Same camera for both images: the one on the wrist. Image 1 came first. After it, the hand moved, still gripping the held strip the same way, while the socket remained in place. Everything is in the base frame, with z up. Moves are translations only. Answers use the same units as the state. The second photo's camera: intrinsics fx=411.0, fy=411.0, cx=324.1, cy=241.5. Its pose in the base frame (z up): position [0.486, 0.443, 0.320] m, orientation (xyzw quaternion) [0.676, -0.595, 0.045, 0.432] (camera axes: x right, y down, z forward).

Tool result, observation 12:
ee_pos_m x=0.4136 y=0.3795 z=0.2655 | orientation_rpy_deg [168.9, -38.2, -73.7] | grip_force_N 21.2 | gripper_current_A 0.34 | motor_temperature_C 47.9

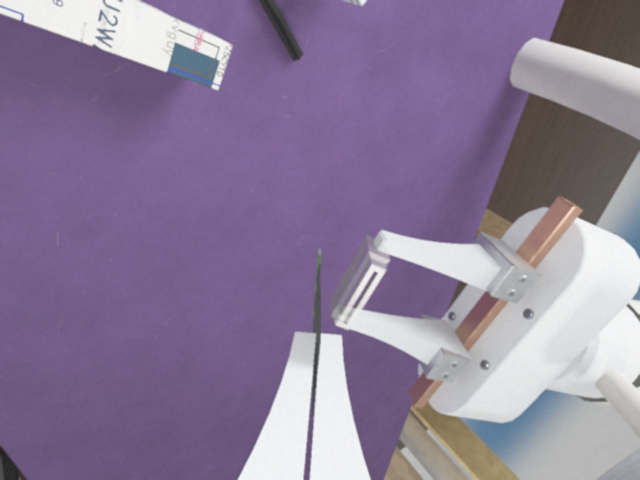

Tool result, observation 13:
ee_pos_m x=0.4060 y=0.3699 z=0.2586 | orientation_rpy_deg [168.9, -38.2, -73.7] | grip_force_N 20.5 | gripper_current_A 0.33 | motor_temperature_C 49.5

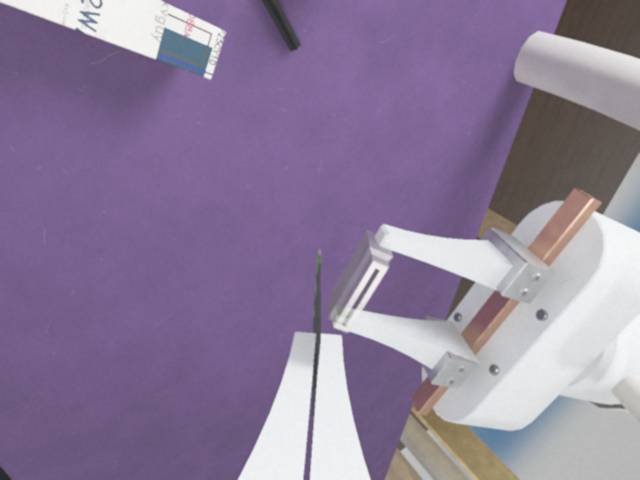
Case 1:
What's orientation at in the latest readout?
[168.9, -38.2, -73.7]

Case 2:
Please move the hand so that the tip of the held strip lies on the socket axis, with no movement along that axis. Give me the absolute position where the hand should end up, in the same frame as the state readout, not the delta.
x=0.4037 y=0.3566 z=0.2696

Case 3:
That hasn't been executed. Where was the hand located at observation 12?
x=0.4136 y=0.3795 z=0.2655
